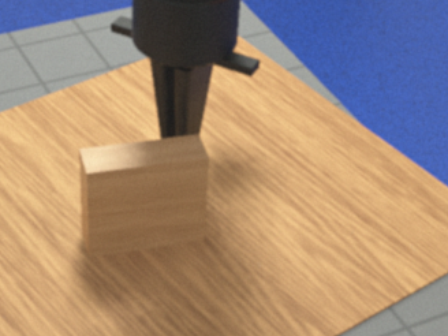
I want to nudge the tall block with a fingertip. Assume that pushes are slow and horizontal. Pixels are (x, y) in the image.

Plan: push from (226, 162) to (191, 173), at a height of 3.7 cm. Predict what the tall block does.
It slides along with almost no turn.
